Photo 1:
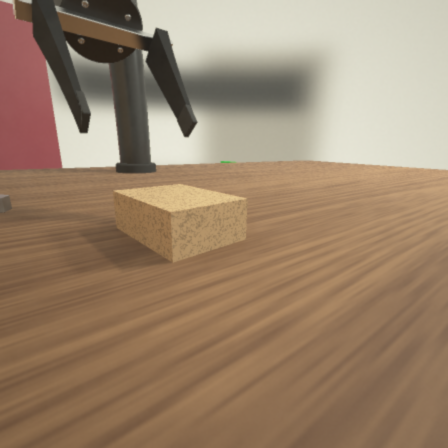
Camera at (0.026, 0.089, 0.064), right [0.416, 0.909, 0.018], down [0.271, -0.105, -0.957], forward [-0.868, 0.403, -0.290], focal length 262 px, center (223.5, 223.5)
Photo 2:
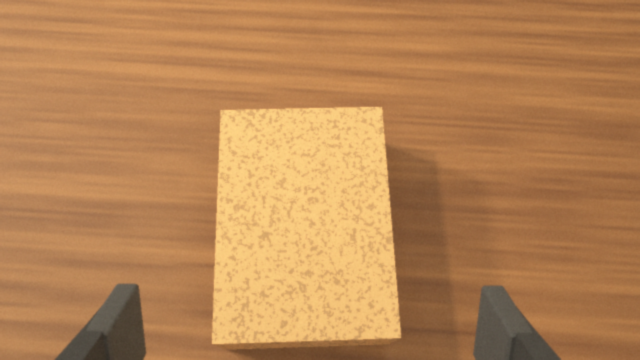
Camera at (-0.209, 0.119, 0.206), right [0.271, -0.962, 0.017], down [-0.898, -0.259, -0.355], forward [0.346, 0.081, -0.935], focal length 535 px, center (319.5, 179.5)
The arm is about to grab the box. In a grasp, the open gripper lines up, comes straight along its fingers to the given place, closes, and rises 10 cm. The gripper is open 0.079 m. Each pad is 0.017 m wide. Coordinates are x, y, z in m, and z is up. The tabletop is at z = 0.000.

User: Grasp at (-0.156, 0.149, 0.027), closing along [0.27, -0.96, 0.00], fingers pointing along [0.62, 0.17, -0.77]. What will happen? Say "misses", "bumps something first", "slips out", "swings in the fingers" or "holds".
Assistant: bumps something first
